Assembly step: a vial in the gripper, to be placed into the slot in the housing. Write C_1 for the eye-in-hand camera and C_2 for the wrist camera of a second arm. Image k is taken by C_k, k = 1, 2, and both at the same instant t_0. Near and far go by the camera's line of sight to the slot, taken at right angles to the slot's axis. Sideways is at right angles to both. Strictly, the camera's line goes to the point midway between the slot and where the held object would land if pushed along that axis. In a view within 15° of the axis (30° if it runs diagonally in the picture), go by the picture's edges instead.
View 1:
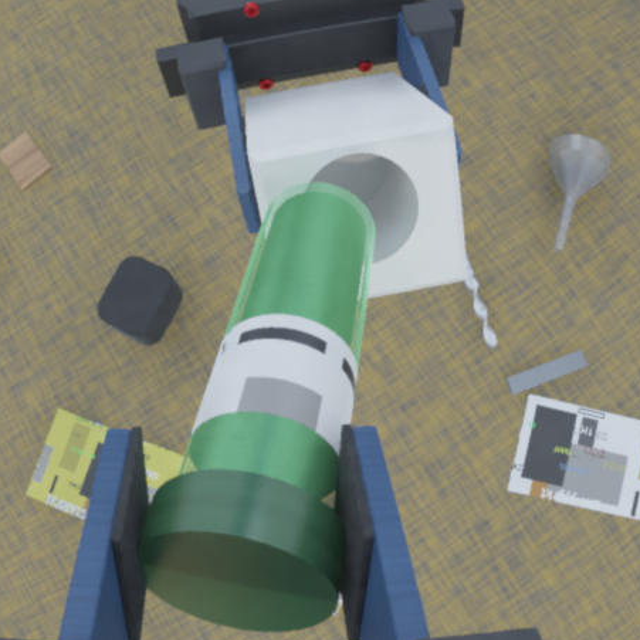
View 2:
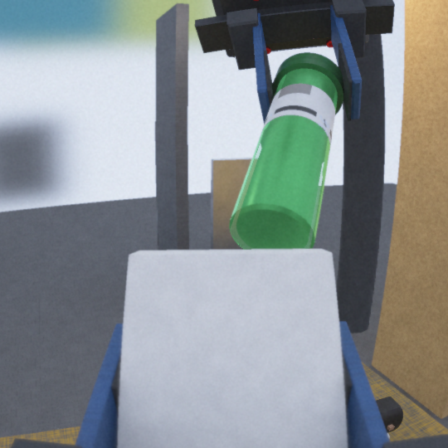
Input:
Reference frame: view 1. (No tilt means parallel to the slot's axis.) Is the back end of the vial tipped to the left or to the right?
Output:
left
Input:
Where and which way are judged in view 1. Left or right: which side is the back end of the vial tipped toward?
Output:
Left
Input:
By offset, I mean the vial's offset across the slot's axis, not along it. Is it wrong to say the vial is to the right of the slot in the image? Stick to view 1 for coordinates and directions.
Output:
Yes
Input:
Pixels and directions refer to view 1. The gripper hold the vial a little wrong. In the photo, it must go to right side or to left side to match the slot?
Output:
Right side
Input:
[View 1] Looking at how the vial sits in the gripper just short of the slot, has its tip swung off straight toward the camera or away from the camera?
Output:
Its tip has swung 9° toward the camera.
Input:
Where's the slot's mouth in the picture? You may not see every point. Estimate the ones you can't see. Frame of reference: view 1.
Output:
(360, 210)
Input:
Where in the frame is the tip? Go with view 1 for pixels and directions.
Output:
(319, 227)
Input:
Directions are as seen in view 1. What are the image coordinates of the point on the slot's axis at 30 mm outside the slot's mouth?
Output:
(382, 259)
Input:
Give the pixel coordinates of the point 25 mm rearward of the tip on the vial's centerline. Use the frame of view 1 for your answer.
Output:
(303, 298)
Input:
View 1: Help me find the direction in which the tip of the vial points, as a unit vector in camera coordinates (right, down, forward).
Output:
[0.22, -0.65, 0.73]
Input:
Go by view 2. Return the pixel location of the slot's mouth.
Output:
(233, 274)
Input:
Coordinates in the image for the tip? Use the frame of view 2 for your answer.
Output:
(270, 237)
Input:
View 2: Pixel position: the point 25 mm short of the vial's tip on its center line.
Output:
(285, 179)
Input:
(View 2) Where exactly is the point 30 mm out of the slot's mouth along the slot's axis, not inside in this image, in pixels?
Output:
(232, 185)
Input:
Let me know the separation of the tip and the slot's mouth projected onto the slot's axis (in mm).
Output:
10.7 mm
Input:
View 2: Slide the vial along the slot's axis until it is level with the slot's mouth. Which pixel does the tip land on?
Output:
(272, 271)
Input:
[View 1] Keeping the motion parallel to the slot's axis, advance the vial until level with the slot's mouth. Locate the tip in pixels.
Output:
(315, 211)
